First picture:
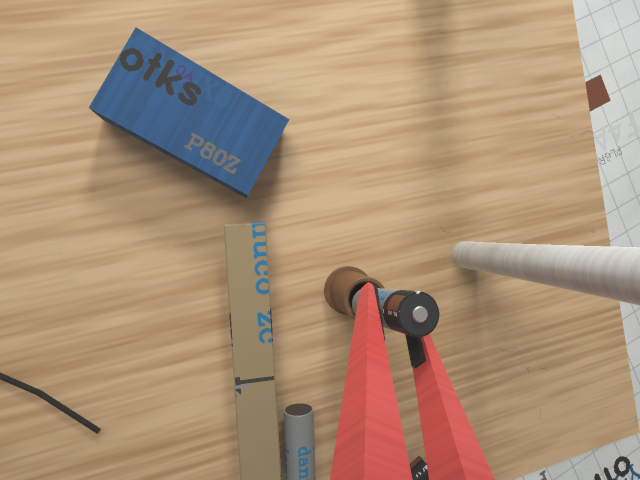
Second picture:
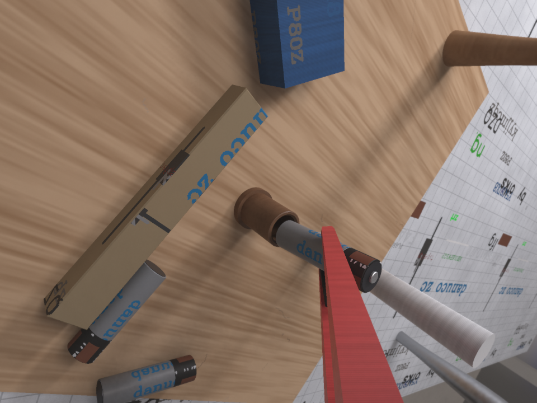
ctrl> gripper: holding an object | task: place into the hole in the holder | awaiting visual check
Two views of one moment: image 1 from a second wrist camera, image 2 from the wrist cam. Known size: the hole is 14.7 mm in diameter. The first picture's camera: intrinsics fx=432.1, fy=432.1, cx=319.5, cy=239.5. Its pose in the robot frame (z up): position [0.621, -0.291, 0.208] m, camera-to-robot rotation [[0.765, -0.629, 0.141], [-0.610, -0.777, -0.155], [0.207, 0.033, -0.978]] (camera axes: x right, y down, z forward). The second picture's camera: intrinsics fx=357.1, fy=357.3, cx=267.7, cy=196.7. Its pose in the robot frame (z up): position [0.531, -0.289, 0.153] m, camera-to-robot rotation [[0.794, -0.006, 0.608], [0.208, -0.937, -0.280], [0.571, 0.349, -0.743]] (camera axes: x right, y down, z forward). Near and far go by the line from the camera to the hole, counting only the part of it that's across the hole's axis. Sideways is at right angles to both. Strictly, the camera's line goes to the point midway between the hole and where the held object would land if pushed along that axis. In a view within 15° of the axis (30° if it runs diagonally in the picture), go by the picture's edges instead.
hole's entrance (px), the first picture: x=366, y=300
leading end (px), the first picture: x=367, y=304
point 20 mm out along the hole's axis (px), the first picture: x=382, y=308
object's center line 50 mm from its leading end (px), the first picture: x=418, y=314
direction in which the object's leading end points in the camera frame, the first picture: [-0.21, 0.08, 0.97]
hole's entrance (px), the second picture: x=284, y=229
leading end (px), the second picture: x=285, y=233
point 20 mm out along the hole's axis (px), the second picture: x=311, y=247
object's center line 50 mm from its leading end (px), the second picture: x=372, y=276
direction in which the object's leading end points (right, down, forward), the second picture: [-0.65, -0.27, 0.72]
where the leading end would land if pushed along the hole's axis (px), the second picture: x=282, y=231
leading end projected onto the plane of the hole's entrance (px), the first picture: x=365, y=303
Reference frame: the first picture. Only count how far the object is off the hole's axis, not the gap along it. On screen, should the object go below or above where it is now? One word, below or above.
above
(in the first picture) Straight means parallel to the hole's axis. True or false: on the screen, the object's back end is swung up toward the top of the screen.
True
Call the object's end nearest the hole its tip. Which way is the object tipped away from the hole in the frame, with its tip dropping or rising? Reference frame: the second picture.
dropping
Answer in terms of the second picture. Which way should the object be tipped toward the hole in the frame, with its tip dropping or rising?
rising
